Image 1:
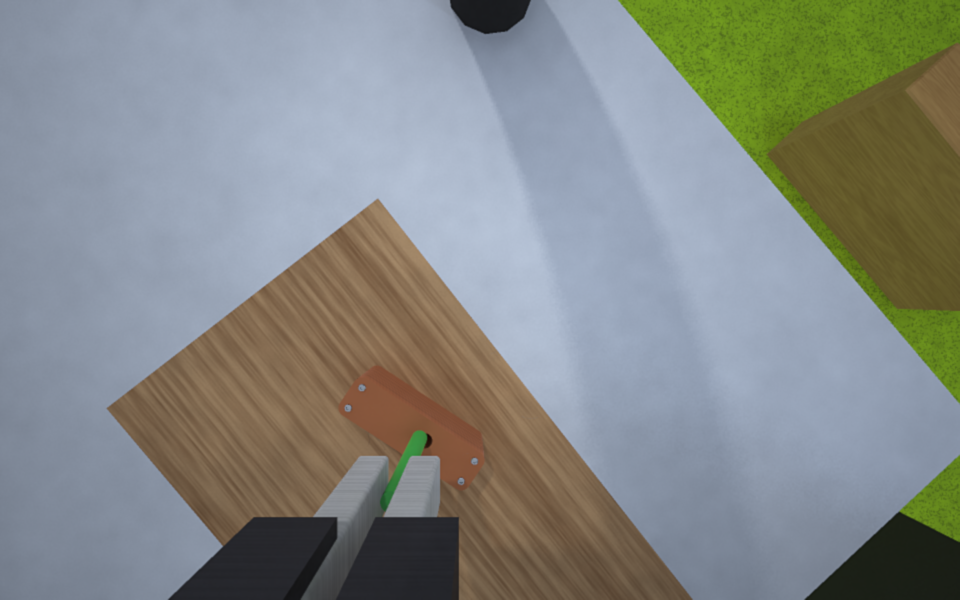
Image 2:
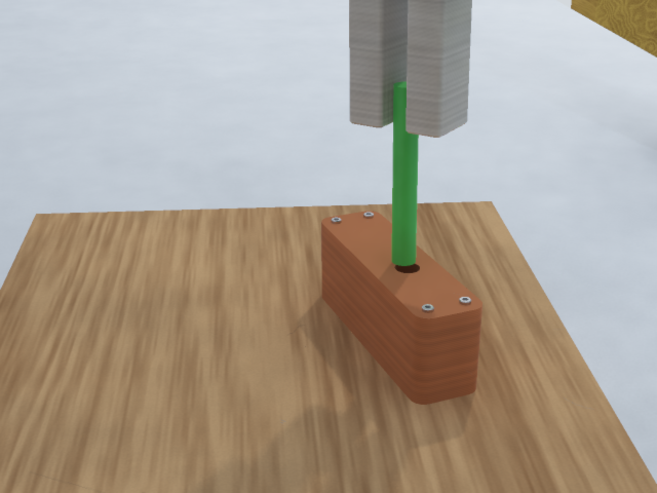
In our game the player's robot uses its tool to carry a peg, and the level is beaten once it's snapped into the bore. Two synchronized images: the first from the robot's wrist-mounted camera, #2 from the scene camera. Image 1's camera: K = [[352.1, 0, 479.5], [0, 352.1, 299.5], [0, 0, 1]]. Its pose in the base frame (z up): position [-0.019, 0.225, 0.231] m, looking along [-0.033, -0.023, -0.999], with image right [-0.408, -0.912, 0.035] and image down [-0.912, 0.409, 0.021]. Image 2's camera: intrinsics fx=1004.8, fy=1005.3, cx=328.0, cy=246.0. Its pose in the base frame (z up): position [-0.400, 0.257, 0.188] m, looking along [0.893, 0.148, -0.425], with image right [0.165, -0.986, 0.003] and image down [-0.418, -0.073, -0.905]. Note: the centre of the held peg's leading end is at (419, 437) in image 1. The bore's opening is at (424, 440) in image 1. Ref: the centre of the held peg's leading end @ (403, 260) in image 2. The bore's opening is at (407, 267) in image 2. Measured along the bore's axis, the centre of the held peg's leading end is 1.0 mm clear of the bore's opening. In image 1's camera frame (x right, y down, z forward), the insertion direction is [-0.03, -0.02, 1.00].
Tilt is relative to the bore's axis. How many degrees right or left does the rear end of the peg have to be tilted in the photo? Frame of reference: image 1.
2.3° right.

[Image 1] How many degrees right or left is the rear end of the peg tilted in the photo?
2.3° left.

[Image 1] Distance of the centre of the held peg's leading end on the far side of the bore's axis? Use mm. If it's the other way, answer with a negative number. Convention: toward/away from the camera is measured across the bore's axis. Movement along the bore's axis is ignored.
-1
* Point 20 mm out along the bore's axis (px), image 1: (419, 457)
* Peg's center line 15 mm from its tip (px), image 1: (414, 449)
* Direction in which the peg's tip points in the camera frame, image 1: [0.00, 0.00, 1.00]
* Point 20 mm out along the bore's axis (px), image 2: (409, 215)
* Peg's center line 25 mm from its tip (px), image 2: (404, 193)
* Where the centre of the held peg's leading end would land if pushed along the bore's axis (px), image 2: (403, 263)
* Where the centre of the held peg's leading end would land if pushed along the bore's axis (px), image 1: (419, 437)

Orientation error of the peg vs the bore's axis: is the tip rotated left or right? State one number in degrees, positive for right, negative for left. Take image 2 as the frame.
1.2
